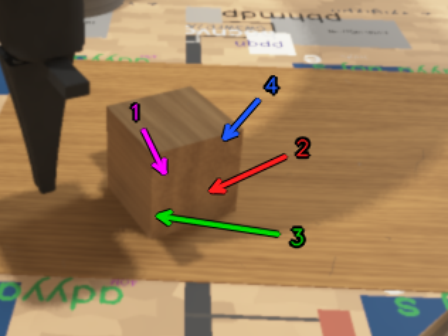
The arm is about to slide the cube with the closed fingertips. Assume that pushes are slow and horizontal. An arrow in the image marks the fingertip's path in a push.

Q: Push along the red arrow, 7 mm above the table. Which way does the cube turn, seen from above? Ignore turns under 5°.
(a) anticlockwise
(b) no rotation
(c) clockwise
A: c
